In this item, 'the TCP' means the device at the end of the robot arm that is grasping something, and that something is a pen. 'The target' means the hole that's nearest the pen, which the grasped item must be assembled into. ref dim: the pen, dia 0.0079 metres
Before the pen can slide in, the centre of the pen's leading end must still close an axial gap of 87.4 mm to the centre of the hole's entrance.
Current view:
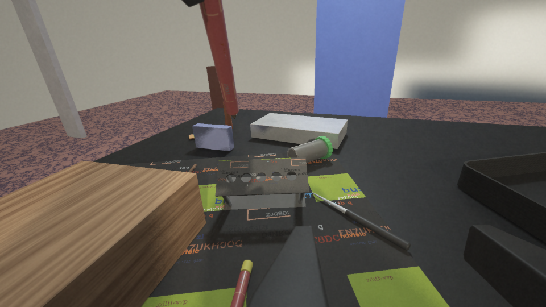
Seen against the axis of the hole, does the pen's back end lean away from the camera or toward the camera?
Toward

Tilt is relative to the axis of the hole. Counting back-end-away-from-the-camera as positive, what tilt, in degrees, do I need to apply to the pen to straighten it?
10 degrees

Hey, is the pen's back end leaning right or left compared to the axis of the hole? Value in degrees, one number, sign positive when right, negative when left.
2

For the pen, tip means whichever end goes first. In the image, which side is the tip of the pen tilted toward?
Left

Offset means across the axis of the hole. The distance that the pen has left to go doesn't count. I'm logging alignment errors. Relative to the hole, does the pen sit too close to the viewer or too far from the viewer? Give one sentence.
It sits too far from the viewer.

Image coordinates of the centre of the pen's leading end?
(234, 118)

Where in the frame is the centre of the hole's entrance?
(246, 177)

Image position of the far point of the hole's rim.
(244, 173)

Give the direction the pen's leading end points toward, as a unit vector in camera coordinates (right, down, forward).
[-0.06, 0.37, 0.93]

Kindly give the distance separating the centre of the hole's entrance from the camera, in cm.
23.6 cm

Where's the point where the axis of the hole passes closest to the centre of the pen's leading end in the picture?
(228, 122)

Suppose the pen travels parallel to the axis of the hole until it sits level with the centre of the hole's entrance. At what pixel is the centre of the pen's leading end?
(249, 174)

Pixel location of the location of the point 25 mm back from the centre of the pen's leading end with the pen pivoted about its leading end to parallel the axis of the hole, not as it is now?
(226, 91)
